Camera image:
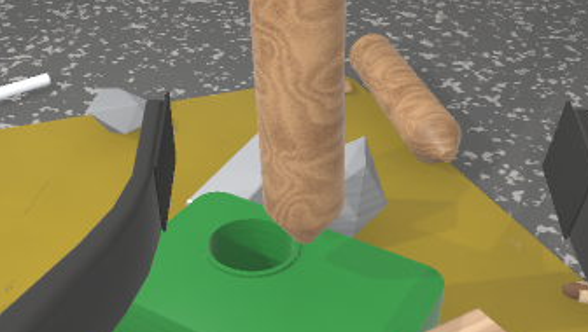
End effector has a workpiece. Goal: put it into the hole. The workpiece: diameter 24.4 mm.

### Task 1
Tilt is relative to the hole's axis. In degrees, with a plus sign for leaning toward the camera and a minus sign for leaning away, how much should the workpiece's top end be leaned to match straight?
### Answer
-5°

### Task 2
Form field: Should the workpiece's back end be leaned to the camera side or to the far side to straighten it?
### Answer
The back end should be leaned 5° to the far side.

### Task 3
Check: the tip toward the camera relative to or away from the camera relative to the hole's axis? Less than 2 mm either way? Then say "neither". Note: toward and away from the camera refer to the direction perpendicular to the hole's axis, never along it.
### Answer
Toward

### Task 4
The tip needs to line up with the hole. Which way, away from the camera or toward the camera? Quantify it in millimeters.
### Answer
Away, 7 mm

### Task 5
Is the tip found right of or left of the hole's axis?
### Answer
Right

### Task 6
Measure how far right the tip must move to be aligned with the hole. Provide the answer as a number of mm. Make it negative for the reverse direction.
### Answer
-17

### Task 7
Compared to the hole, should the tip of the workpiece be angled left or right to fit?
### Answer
Left.

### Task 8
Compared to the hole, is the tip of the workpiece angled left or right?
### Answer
Right.

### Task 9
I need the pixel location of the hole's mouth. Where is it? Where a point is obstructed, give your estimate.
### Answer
(251,243)

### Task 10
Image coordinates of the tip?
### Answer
(304,237)

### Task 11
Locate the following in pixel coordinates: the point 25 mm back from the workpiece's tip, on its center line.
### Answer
(302,173)

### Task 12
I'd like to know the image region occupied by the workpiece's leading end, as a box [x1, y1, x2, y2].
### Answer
[295, 230, 314, 244]

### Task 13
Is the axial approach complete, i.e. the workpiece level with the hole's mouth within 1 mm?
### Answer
No

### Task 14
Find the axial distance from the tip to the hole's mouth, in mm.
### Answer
8 mm

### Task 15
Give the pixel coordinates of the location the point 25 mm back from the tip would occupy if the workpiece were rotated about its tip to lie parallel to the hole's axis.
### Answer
(308,169)

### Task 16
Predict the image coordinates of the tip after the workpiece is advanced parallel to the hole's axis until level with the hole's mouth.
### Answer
(303,258)
